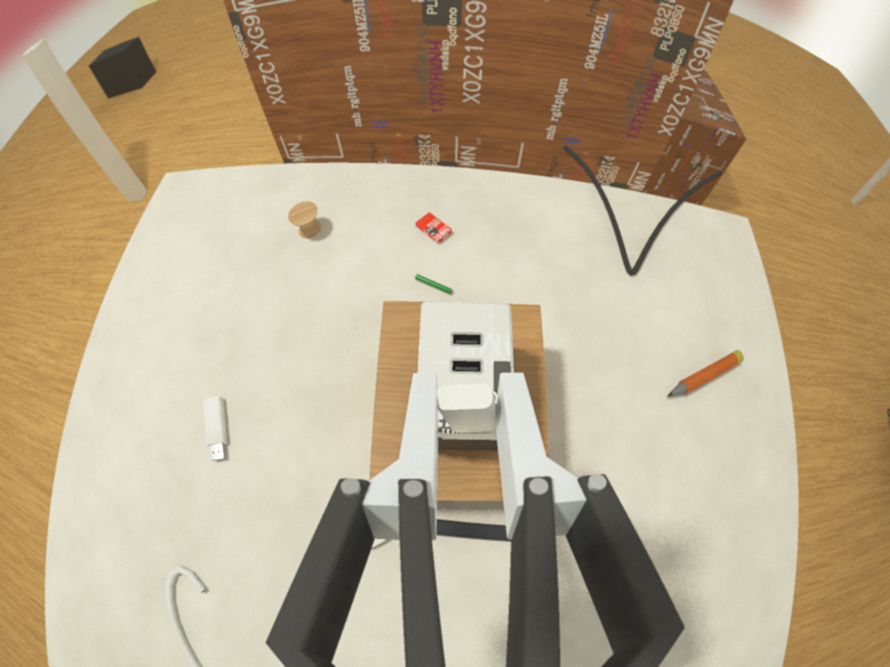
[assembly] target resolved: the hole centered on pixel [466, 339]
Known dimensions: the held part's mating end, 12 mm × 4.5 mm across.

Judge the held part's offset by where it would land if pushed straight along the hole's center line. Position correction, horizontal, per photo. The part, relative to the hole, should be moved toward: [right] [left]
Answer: Left

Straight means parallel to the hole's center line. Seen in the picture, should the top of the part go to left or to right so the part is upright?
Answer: right

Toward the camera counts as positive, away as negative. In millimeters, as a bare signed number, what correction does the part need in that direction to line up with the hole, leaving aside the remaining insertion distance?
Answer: -38.7
